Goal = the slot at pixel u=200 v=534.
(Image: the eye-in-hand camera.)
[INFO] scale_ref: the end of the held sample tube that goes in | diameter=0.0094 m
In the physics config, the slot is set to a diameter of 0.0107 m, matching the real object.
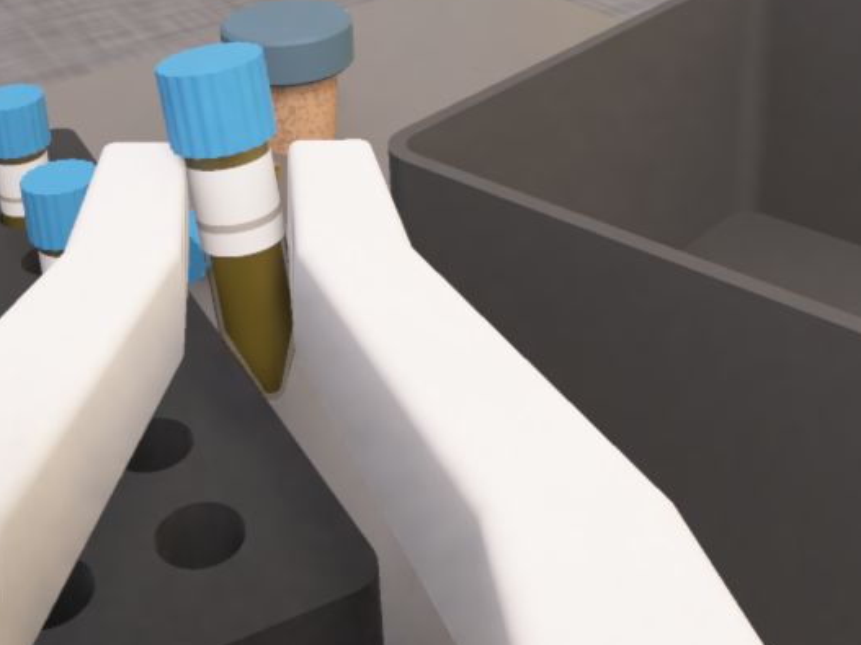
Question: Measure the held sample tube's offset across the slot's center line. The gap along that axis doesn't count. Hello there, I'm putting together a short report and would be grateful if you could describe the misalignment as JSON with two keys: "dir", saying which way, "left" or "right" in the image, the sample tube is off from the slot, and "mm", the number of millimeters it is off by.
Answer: {"dir": "right", "mm": 10.2}
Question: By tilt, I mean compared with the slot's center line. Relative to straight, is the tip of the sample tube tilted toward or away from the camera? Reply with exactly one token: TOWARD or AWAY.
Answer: TOWARD
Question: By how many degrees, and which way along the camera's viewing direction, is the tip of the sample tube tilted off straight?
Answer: 6° toward the camera
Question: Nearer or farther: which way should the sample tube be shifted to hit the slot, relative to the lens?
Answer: Nearer
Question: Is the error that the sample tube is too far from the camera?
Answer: Yes
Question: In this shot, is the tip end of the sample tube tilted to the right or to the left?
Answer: It's tilted to the right.
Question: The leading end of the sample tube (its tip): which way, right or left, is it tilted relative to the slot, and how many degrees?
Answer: Right, 4°
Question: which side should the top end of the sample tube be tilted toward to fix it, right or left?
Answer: right
